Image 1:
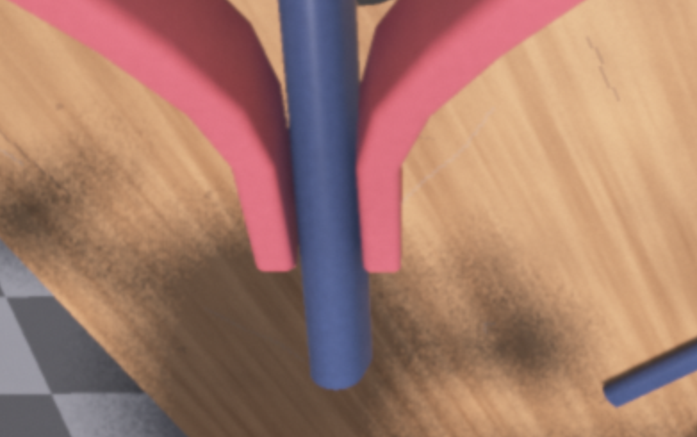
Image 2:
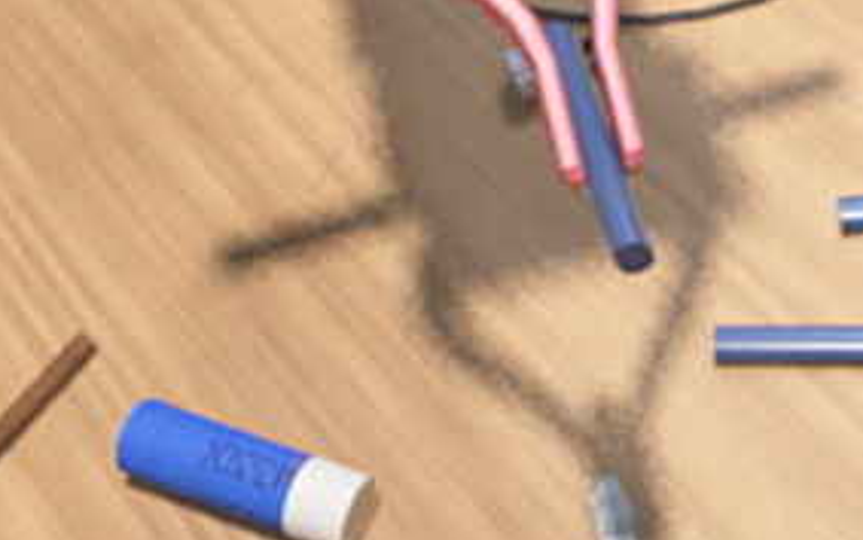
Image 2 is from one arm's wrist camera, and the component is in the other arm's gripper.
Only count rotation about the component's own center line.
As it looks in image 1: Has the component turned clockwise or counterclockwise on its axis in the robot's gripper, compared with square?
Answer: clockwise
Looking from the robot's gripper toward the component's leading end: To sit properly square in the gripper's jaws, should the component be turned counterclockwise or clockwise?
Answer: counterclockwise
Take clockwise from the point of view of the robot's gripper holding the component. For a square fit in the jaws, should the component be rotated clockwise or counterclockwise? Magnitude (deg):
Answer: 19.0 degrees counterclockwise
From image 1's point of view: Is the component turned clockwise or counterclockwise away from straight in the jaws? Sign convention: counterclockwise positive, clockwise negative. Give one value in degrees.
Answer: -19.0
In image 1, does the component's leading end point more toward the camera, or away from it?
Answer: away
